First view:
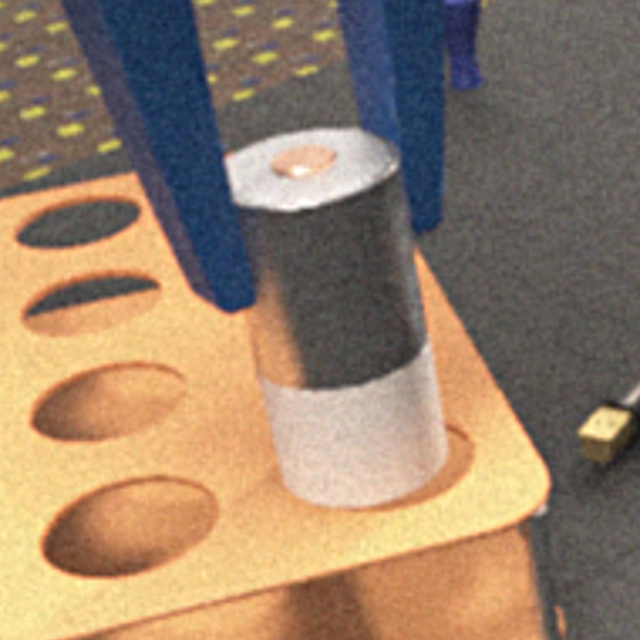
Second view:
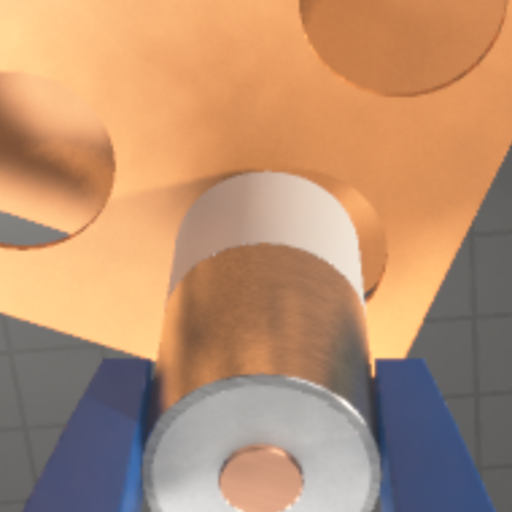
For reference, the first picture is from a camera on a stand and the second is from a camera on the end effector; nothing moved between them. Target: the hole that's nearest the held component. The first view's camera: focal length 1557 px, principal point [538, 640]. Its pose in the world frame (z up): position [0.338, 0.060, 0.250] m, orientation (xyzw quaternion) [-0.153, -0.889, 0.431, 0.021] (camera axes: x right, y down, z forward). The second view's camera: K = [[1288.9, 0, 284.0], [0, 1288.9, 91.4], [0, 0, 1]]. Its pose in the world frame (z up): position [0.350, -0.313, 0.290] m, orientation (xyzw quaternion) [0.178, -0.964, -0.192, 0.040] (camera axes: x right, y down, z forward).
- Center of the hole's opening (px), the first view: [388, 462]
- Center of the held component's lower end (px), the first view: [365, 461]
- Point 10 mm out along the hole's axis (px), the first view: [380, 419]
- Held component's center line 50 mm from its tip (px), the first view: [316, 224]
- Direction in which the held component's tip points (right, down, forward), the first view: [0.10, 0.77, 0.63]
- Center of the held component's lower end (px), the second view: [266, 253]
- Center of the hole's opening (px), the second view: [291, 254]
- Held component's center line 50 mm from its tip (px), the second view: [262, 426]
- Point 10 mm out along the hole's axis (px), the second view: [292, 283]
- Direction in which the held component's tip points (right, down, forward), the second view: [0.00, -0.38, 0.92]
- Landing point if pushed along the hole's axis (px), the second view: [266, 248]
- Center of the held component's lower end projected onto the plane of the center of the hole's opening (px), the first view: [366, 468]
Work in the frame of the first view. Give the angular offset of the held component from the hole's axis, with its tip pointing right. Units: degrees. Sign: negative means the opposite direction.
0
